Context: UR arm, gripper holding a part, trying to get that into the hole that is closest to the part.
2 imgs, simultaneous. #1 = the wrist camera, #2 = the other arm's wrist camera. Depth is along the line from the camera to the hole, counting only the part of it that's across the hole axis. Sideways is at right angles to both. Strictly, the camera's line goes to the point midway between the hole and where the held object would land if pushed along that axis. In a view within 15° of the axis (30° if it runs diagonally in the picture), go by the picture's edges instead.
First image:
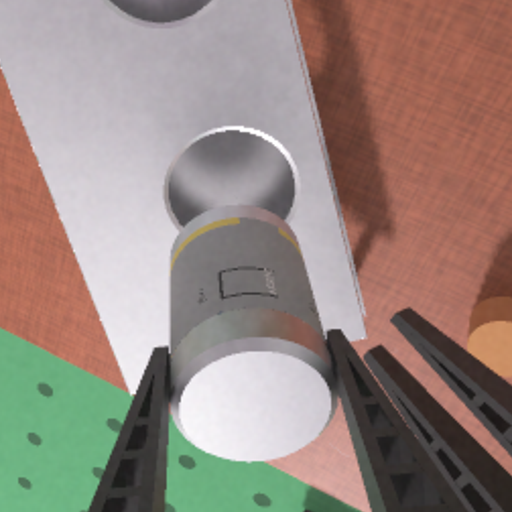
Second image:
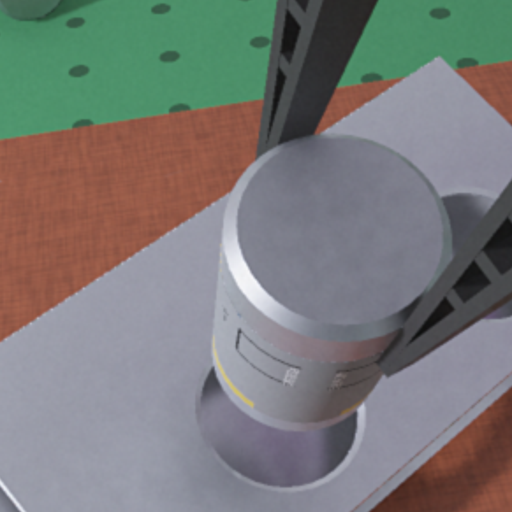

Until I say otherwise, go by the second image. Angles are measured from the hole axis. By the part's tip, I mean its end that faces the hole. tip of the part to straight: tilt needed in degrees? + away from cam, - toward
-7°

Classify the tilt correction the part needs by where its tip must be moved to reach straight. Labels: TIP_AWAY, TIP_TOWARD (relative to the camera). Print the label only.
TIP_TOWARD

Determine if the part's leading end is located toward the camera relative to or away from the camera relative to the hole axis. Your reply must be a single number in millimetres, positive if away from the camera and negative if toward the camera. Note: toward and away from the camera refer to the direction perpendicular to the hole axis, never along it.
-3.5

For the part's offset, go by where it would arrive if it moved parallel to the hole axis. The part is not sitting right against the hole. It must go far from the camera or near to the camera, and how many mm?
Far from the camera, by 3.5 mm.

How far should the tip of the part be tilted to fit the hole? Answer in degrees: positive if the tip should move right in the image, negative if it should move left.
-3°
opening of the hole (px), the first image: (231, 192)
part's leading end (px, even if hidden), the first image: (234, 257)
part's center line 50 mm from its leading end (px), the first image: (251, 382)
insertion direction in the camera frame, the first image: [0.02, -0.39, 0.92]
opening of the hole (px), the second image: (281, 407)
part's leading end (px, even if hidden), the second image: (295, 352)
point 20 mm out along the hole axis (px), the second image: (299, 378)
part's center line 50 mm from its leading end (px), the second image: (331, 250)
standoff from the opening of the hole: 37.2 mm
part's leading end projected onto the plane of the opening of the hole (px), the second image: (262, 411)
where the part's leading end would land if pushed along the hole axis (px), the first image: (229, 206)

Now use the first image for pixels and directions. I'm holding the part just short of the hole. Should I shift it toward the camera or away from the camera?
I should shift it toward the camera.

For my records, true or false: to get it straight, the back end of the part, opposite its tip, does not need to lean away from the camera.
True

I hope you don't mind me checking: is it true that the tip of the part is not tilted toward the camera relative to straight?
No
